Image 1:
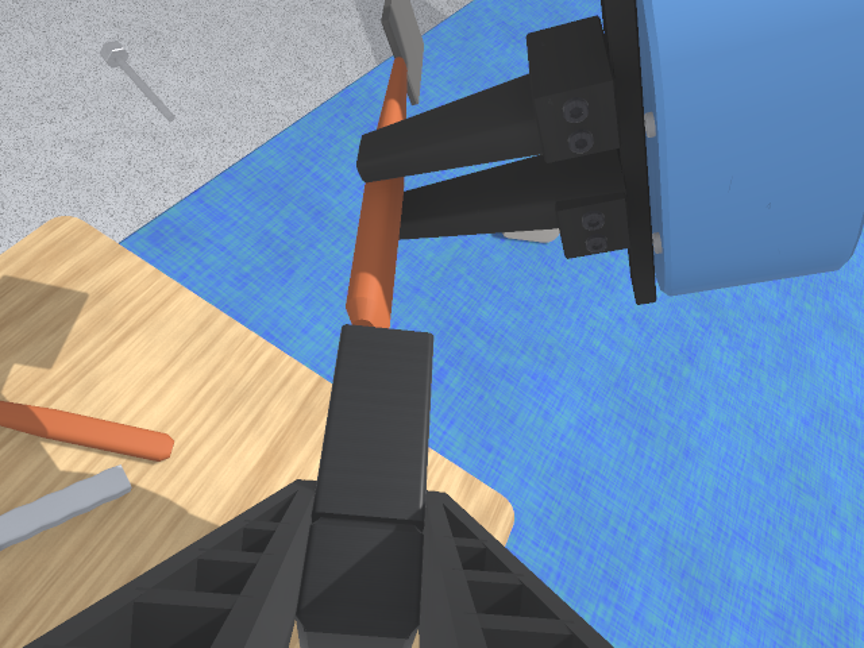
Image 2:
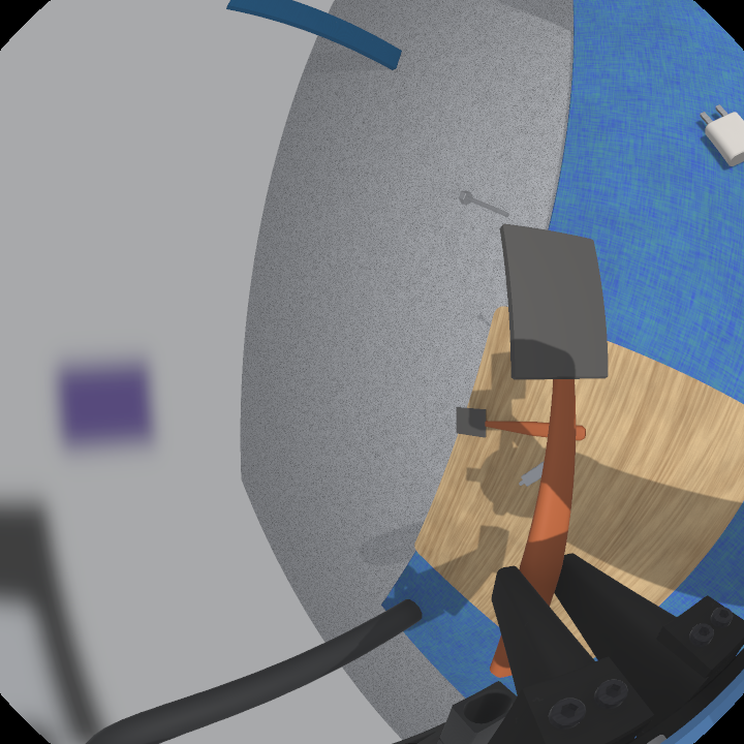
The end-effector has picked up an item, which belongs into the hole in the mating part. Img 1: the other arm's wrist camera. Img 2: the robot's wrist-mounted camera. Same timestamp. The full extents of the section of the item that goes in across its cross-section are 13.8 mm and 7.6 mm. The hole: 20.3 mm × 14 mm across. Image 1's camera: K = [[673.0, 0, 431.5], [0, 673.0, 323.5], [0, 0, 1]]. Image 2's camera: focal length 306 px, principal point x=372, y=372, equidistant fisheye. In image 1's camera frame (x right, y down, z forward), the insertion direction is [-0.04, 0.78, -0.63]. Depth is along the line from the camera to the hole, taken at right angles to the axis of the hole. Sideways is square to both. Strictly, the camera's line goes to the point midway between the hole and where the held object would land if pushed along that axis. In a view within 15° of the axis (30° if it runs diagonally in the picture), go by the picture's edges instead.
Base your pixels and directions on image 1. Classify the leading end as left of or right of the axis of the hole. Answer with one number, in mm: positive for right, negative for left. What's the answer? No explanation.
-4.6
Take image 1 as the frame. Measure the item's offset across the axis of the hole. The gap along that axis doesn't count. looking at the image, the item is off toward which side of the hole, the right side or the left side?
the left side
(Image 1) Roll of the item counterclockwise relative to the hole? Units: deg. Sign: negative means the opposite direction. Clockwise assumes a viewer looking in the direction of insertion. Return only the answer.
-23
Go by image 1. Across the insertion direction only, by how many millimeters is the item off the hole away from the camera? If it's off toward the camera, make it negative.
+7.9 mm
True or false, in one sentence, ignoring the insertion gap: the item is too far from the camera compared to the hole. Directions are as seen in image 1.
True, it is too far from the camera.
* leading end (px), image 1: x=366, y=331
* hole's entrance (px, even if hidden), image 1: x=384, y=365
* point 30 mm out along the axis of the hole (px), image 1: x=395, y=256
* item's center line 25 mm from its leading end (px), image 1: x=376, y=250
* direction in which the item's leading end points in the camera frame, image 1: [-0.04, 0.78, -0.63]
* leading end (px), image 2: x=505, y=672
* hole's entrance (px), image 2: x=488, y=705
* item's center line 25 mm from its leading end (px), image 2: x=521, y=632
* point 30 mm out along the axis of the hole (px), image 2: x=507, y=665
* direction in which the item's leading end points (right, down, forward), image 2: [0.00, 1.00, -0.02]
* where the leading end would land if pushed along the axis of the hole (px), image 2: x=497, y=689
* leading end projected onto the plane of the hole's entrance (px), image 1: x=359, y=384
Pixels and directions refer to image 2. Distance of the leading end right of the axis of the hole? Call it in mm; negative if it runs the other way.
0.3
